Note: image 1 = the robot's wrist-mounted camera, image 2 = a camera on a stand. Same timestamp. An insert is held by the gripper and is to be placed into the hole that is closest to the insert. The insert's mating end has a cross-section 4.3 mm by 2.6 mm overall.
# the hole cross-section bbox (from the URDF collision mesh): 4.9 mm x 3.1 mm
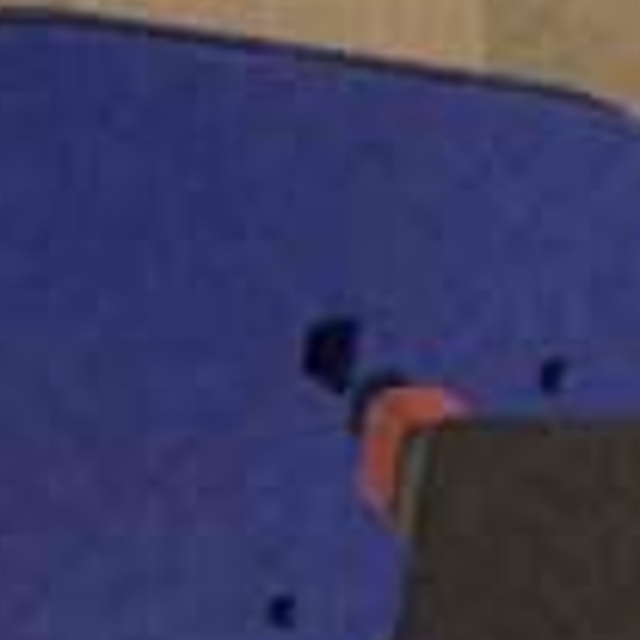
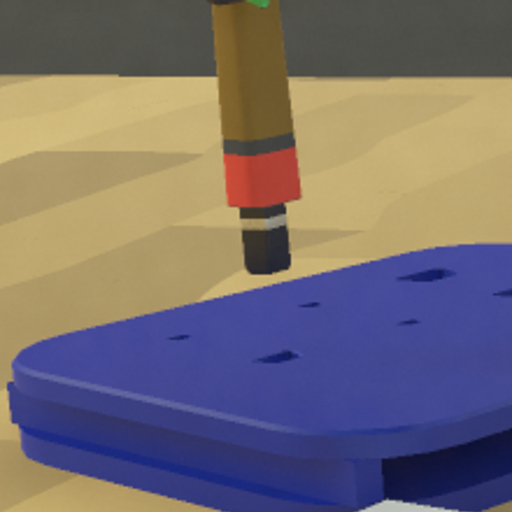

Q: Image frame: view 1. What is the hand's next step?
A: Roll the insert 4 degrees clockwise, as seen from its rear end. Then slide it straight in.
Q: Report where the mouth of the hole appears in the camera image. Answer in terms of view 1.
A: (330, 355)
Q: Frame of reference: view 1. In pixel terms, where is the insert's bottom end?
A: (370, 403)
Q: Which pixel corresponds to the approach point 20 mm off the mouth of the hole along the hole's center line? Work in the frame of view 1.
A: (440, 489)
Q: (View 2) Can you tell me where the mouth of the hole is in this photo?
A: (279, 357)
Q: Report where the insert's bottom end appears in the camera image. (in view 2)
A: (271, 270)
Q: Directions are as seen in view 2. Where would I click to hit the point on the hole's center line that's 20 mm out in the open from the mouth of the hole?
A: (261, 137)
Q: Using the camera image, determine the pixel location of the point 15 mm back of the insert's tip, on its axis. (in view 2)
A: (255, 103)
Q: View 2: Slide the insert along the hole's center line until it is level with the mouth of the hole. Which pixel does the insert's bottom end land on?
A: (278, 357)
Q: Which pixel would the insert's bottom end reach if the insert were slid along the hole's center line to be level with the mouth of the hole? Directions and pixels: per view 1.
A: (330, 354)
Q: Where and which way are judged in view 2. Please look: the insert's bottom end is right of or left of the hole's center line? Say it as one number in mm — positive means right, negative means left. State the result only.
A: 0.0
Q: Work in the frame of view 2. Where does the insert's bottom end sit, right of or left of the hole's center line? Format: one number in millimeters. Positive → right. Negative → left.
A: 0.0
